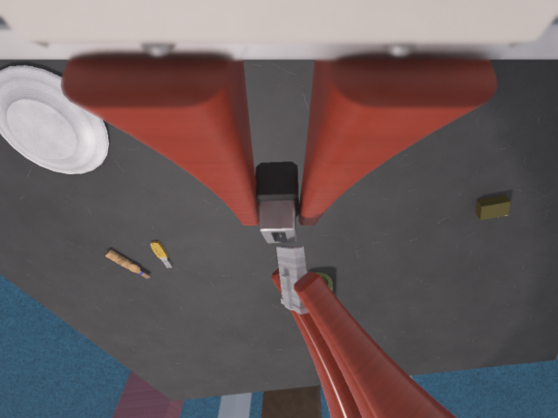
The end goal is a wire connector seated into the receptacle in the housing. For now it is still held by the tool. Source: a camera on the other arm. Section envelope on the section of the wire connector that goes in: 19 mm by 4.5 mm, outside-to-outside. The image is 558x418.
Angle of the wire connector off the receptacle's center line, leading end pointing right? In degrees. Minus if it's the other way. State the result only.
-6
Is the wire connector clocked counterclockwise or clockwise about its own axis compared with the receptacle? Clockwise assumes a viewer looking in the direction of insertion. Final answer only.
clockwise
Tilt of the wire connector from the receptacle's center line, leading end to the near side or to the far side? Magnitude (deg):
near side, 13°
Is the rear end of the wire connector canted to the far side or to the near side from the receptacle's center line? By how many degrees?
far side, 13°
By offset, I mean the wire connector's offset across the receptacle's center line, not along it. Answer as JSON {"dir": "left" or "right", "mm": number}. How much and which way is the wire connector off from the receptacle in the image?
{"dir": "right", "mm": 4}
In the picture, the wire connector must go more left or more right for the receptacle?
More left
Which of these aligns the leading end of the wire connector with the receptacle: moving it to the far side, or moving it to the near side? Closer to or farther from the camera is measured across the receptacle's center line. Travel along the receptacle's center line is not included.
near side
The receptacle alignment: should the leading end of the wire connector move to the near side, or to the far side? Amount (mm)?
near side, 5 mm
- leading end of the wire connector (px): (289, 246)
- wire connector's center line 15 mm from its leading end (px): (293, 285)
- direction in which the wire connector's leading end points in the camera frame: [-0.11, -0.99, 0.04]
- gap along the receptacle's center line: 3 mm
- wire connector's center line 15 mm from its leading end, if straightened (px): (290, 286)
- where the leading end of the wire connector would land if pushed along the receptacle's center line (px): (289, 239)
